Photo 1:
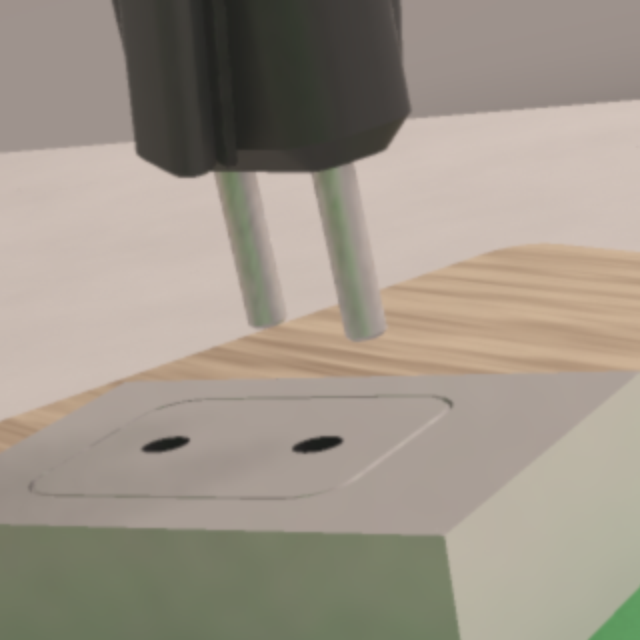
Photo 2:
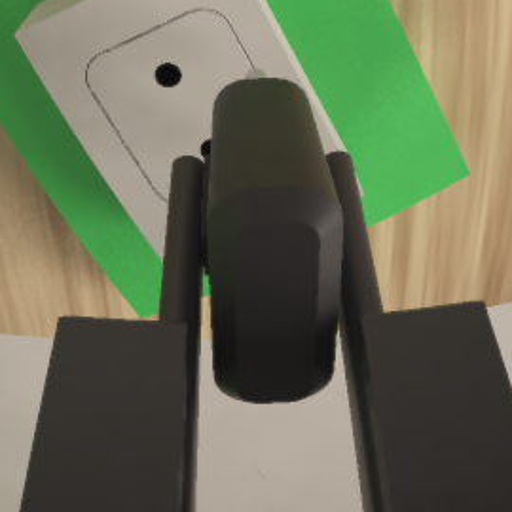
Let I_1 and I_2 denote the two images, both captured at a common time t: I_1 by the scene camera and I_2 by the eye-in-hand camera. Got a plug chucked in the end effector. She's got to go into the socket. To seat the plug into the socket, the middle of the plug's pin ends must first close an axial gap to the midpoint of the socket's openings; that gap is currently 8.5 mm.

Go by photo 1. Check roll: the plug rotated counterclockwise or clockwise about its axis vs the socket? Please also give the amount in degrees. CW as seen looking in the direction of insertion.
Clockwise, 26°
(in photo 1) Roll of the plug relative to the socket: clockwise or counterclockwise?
Clockwise
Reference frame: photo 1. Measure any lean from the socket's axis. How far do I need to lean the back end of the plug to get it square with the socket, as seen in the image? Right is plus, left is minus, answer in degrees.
2°
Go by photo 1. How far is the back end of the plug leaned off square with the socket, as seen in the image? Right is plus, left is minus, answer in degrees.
-2°
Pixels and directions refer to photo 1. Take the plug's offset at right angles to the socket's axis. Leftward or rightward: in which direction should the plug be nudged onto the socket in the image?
Leftward
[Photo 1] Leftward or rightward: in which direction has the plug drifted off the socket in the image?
Rightward
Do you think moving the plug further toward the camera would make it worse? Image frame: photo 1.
No
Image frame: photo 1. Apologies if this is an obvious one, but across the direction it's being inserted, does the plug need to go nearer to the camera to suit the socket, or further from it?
nearer
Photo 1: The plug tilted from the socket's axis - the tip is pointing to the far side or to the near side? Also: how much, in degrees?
Near side, 1°
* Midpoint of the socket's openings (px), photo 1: [239, 444]
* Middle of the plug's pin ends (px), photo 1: [316, 330]
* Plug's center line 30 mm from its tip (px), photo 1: [253, 38]
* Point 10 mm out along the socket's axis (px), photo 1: [221, 351]
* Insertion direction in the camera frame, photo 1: [0.18, 0.89, 0.43]
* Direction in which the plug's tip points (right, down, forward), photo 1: [0.22, 0.89, 0.41]
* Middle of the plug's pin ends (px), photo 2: [256, 124]
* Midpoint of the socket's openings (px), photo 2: [190, 113]
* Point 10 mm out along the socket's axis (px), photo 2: [189, 136]
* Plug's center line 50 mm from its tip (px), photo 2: [272, 283]
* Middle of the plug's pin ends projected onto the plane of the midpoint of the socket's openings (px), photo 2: [253, 105]
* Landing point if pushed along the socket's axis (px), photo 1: [329, 407]
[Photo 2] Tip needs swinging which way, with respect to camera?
Toward the camera.
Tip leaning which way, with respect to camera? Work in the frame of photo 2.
Away from the camera.
